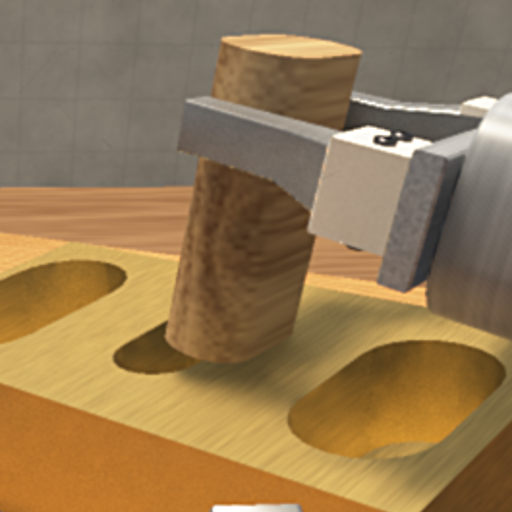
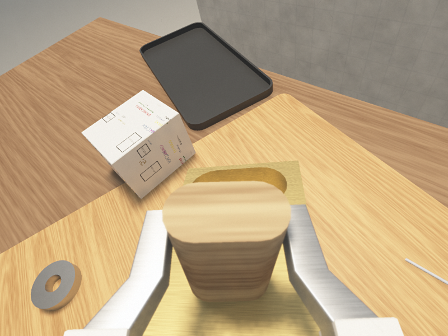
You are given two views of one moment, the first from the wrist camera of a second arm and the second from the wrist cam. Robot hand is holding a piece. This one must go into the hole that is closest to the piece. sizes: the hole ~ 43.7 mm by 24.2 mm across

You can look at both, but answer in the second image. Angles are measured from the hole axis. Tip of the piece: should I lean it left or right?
Right.
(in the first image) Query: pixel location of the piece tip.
[230, 333]
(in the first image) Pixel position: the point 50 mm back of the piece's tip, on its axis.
[273, 137]
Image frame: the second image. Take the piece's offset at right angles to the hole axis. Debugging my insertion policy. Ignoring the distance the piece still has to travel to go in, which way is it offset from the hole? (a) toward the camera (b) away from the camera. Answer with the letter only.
a
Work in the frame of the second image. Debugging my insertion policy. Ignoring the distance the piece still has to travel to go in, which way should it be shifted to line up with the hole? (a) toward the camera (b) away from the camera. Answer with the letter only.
b
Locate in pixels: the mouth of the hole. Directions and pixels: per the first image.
[182, 339]
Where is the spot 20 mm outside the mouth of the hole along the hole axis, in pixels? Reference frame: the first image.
[177, 268]
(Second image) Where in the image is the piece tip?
[228, 278]
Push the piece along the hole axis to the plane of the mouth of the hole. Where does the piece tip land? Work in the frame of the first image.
[231, 349]
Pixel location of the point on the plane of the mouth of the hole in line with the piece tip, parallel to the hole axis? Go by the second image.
[230, 282]
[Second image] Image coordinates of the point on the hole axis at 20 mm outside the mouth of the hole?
[224, 237]
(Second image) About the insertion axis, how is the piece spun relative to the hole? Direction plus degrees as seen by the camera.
CCW 5.1°
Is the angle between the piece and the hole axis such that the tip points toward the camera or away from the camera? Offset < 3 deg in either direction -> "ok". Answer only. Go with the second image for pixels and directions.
Away
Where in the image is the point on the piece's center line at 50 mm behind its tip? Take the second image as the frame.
[227, 237]
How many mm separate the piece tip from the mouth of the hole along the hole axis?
4.5 mm
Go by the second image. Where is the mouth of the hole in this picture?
[230, 258]
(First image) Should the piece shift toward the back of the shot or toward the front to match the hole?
Toward the back
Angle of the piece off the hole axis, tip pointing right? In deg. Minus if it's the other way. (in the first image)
-14.4
